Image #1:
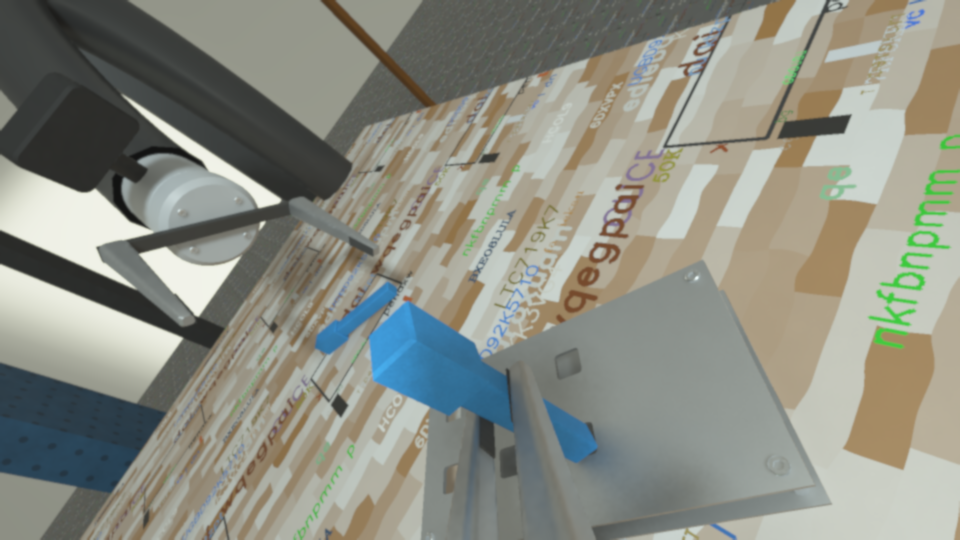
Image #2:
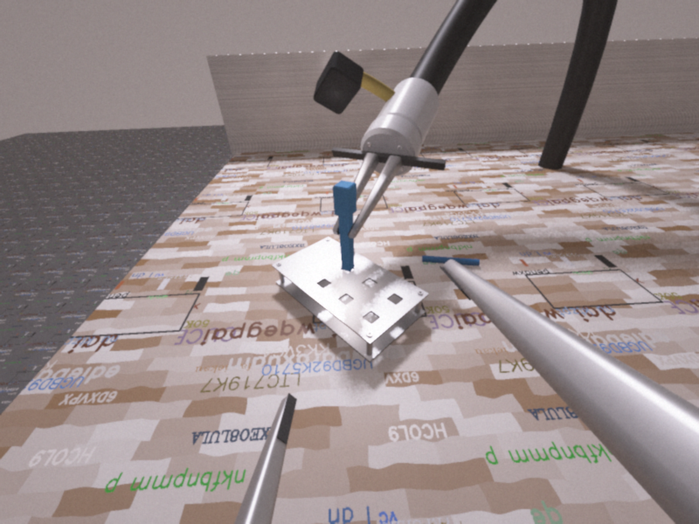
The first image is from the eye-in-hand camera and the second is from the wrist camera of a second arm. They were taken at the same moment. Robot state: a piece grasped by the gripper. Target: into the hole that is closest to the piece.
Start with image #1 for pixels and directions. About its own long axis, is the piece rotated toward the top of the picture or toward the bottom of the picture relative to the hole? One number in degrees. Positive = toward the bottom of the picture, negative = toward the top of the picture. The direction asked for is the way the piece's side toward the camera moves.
-19
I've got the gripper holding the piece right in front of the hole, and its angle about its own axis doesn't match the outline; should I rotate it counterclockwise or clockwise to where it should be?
Rotate it 19° clockwise.
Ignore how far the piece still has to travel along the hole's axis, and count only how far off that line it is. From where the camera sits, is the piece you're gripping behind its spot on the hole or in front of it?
In front
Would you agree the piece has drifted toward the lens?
Yes
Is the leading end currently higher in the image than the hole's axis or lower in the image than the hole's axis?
lower
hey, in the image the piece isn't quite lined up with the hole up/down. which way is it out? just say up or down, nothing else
down
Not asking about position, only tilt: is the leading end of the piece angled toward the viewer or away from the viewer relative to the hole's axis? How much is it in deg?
0°
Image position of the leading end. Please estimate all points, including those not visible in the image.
[580, 443]
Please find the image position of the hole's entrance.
[580, 440]
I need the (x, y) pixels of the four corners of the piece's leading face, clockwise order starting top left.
[565, 439], [584, 425], [596, 447], [576, 462]
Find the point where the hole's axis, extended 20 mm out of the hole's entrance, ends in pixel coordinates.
[549, 423]
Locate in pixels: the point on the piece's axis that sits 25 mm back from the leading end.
[541, 421]
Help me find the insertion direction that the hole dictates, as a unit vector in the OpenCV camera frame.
[0.64, 0.51, 0.57]
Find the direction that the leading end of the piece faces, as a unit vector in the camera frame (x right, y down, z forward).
[0.65, 0.51, 0.57]
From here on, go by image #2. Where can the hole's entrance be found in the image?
[347, 268]
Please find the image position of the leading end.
[348, 268]
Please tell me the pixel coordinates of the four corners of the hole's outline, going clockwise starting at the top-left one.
[339, 268], [347, 264], [355, 268], [347, 273]
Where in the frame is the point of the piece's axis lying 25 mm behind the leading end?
[347, 247]
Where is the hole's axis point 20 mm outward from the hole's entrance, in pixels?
[346, 252]
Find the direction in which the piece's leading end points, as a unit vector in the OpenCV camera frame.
[0.03, 0.80, 0.60]
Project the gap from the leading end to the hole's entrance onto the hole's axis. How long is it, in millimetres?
0.2 mm
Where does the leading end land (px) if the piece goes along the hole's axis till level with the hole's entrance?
[348, 268]
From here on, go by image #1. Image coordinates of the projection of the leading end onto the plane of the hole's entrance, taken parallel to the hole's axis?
[581, 443]
